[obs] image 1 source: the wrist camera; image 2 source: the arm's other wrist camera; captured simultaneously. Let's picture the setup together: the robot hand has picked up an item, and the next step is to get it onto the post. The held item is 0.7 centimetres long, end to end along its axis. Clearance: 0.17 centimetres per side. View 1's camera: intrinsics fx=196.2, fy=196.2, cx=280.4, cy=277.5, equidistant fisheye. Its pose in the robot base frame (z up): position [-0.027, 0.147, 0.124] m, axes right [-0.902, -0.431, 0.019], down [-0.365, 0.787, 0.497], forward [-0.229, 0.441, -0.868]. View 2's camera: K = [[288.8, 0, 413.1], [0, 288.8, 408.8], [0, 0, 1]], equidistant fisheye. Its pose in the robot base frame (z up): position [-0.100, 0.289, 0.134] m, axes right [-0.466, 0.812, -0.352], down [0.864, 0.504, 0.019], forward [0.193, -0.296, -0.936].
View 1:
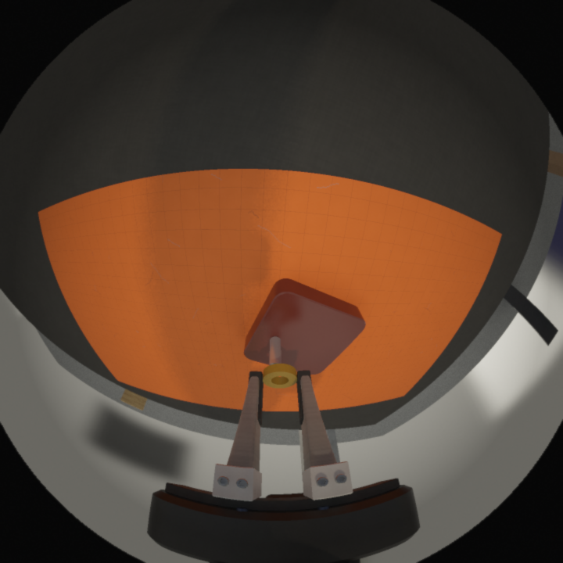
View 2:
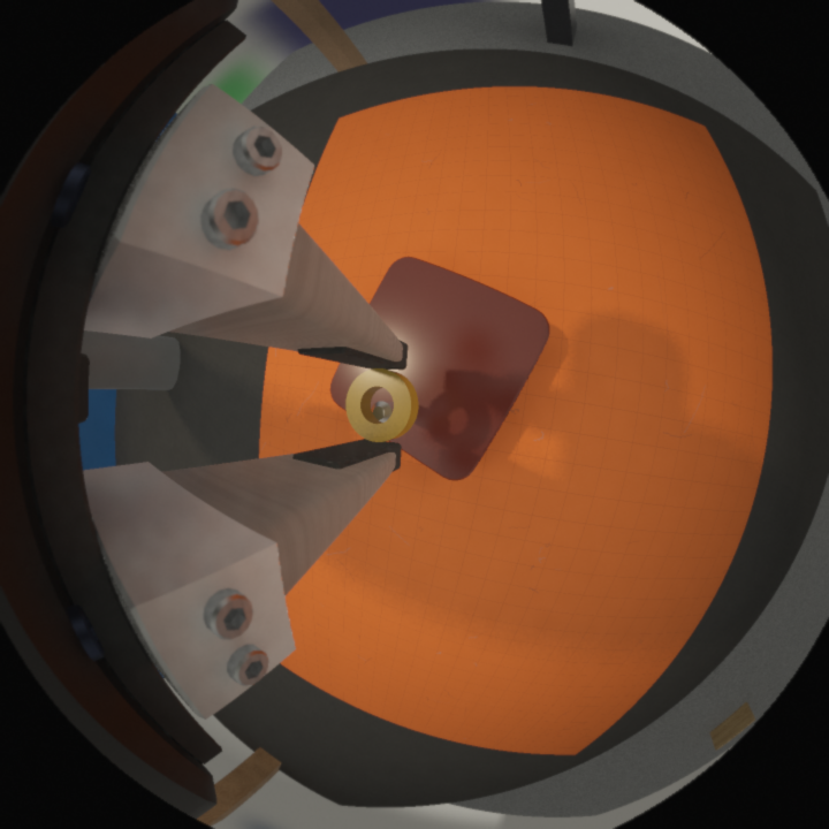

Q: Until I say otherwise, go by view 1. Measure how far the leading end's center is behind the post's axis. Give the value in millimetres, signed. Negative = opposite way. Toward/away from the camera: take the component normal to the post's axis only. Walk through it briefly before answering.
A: View 1: leading end at (279, 372), post at (275, 368)
View 2: leading end at (386, 405), post at (378, 413)
Let g be the gap along the axis, d the offset away from view 1's camera, and s the offset to the right in view 1
s ≈ 3.1 mm
In view 1 it looks 3.0 mm out along the axis: 0.83 g + 0.56 d - 0.01 s = 3.0
In view 2 it looks -2.6 mm out along the axis: 0.46 g - 0.88 d - 0.14 s = -2.6
Solving: g = 1.5 mm, d = 3.2 mm
Answer: 3.2
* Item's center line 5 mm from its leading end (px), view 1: (279, 378)
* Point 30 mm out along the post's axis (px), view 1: (275, 408)
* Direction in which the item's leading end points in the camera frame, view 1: [-0.02, -0.50, 0.87]
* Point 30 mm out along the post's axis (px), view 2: (323, 416)
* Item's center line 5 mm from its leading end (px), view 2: (379, 405)
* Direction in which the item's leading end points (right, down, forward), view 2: [0.35, -0.02, 0.94]
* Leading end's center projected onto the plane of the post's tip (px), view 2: (387, 405)
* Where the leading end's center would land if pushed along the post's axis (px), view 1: (279, 370)
